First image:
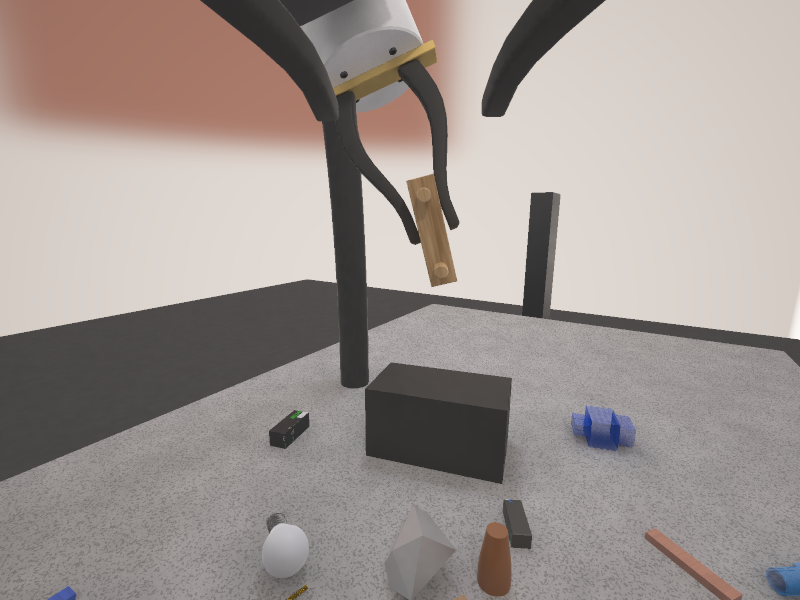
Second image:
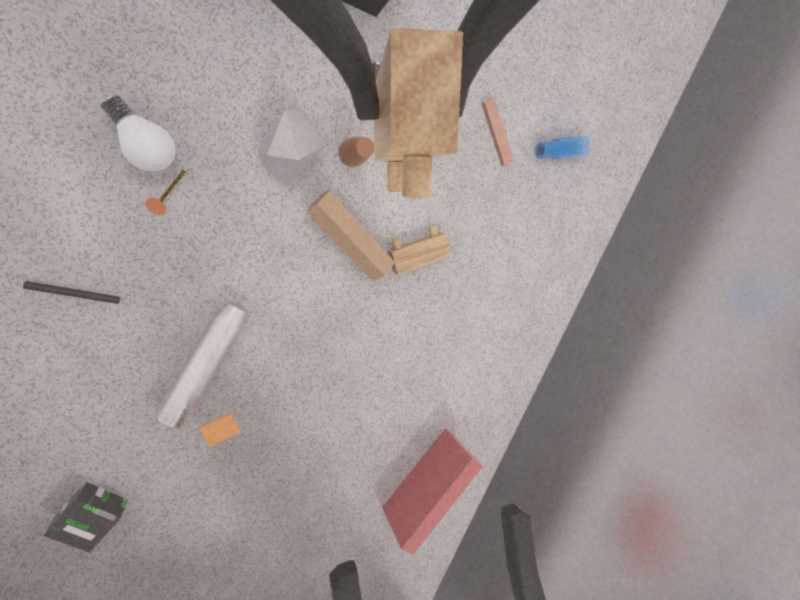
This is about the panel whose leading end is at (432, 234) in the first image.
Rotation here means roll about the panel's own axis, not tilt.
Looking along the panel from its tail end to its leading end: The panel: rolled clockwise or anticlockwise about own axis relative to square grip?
Anticlockwise

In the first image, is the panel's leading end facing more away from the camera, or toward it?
Toward
